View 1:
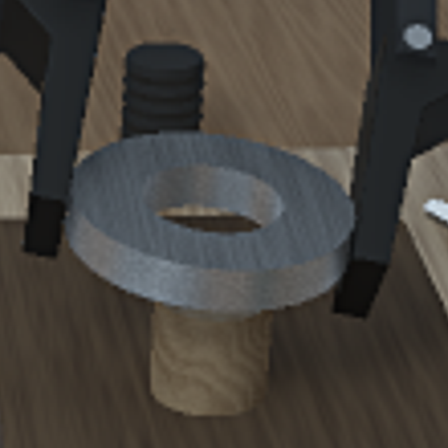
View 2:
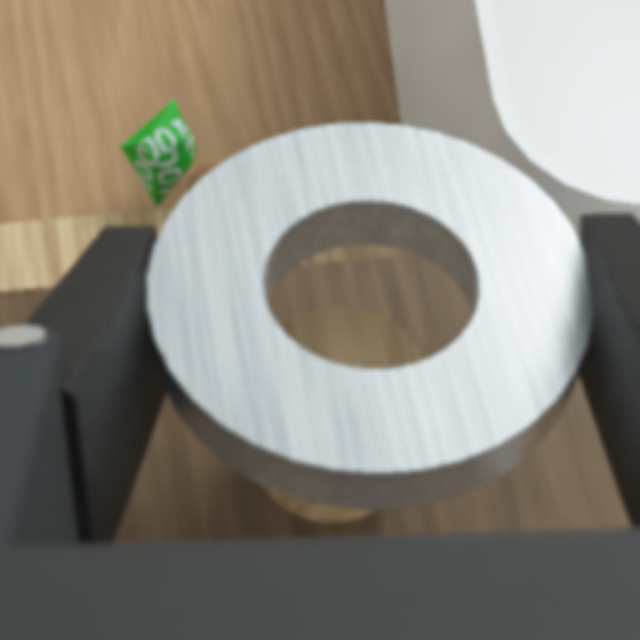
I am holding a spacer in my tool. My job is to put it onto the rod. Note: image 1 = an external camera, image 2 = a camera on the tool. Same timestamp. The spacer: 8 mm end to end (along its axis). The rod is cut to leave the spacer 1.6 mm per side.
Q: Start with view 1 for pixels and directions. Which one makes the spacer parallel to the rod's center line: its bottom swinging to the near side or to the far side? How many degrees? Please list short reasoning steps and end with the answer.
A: If it were straight, the spacer would be seen about 65° from end-on
It's seen about 62° from end-on
Its back end leans 65 - 62 = 3° to the near side, so its bottom points to the far side
Answer: Near side, 3 degrees
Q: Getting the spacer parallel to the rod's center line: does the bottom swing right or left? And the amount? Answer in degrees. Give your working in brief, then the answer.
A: Bottom at [206, 240]
10 mm back along its center line: [214, 186]
If it were straight, that would be at [210, 184]
The difference has a component of 4.2 px right
At about 6.09 px/mm, that's 4.2 / 6.09 = 0.7 mm
Its back end leans asin(0.7 / 10) = 4° that way, so its bottom points left
Answer: Right, 4 degrees
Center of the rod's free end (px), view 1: [214, 294]
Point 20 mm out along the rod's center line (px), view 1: [221, 184]
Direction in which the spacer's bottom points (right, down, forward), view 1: [-0.09, 0.80, 0.59]
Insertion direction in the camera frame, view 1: [-0.02, 0.84, 0.54]
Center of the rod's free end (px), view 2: [343, 377]
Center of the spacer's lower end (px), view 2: [369, 324]
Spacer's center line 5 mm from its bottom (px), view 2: [371, 296]
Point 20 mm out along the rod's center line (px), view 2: [362, 278]
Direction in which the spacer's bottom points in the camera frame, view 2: [-0.07, 0.61, 0.79]
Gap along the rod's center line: 10.2 mm
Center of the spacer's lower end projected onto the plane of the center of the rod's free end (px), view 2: [359, 372]
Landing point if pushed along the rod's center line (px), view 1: [202, 295]
